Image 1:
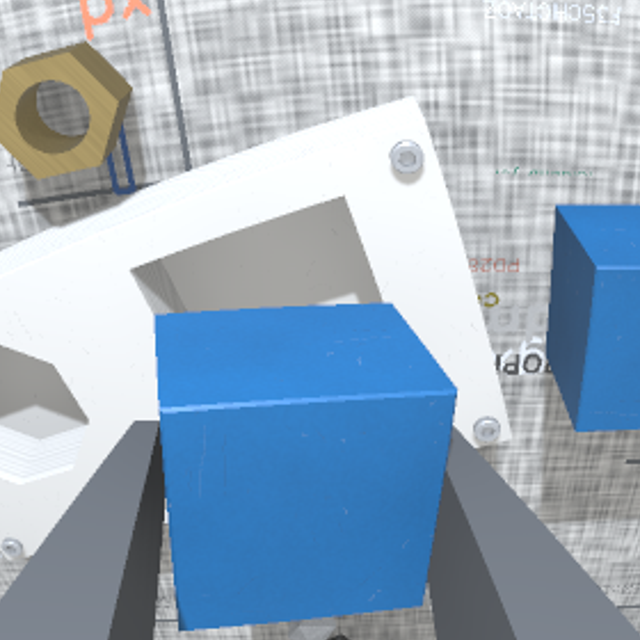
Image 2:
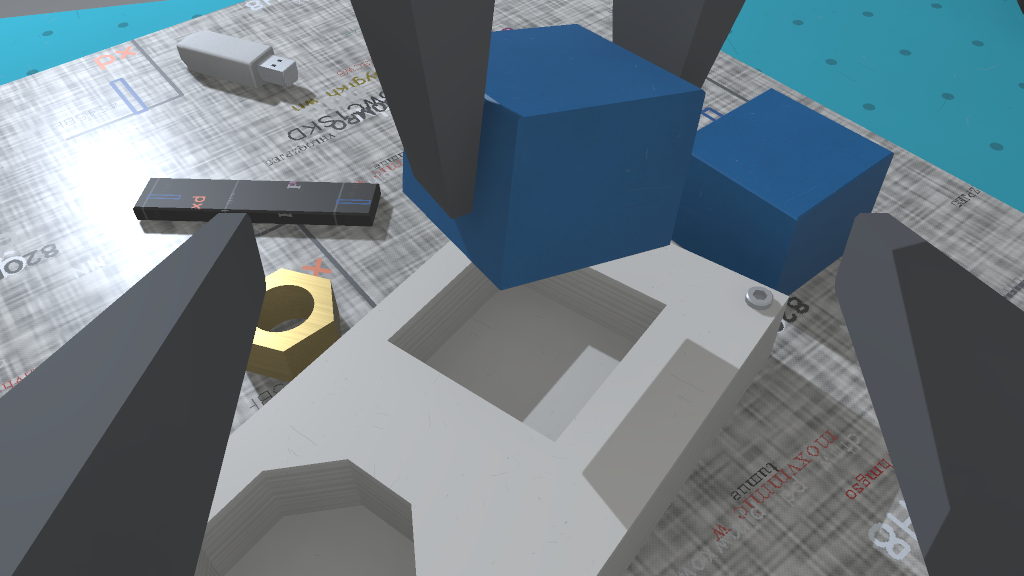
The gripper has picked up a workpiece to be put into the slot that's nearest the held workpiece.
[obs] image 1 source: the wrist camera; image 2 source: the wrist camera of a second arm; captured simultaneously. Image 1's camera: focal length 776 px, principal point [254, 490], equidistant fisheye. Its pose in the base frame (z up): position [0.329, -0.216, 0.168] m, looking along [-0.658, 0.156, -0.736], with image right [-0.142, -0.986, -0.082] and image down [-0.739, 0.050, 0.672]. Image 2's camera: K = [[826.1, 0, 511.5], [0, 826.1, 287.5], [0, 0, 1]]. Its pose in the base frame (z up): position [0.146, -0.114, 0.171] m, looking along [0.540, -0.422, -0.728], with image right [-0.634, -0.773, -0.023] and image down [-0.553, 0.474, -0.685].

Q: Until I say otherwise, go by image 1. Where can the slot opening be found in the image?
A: [275, 327]
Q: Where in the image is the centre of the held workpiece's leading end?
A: [274, 410]
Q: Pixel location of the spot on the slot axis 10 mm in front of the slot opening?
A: [272, 351]
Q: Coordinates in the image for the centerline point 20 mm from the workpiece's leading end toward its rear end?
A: [293, 471]
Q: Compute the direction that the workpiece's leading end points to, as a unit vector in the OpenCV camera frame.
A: [-0.13, -0.57, 0.81]
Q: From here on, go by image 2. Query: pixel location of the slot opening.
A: [529, 322]
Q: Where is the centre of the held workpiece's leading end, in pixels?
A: [532, 219]
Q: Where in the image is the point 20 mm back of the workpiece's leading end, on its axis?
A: [543, 131]
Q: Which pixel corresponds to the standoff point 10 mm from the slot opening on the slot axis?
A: [528, 293]
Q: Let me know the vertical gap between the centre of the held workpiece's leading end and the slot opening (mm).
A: 31.5
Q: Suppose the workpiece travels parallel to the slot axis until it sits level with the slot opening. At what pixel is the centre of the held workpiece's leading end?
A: [533, 317]
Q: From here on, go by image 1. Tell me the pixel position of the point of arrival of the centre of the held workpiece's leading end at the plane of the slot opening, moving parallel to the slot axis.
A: [283, 324]
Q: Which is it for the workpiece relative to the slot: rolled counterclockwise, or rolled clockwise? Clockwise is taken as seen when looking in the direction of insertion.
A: clockwise
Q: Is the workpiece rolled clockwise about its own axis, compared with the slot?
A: yes
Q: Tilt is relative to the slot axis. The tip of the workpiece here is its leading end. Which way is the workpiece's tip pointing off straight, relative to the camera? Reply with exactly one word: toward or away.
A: away
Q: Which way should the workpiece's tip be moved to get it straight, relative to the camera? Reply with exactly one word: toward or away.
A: toward
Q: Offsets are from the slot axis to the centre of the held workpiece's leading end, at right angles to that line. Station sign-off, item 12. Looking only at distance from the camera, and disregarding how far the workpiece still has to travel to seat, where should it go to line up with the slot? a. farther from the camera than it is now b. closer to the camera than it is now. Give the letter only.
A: a
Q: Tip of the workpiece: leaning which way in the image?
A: Left
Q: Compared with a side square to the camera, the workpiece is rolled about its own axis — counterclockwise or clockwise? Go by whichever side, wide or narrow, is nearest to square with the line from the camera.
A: clockwise
